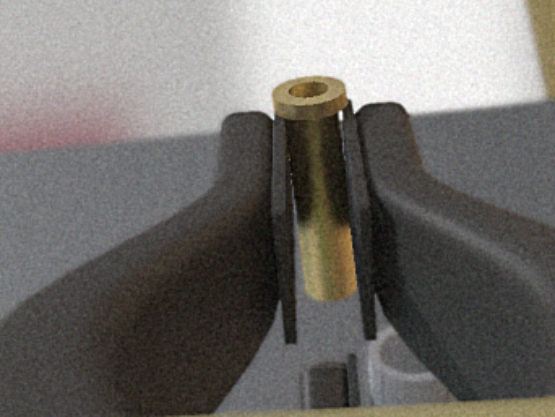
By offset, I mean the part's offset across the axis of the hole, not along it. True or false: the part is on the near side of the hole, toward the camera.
False
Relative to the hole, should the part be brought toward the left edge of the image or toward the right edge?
It should be brought toward the right edge.
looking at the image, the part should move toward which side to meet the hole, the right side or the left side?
the right side
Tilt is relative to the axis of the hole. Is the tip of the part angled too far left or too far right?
Too far right
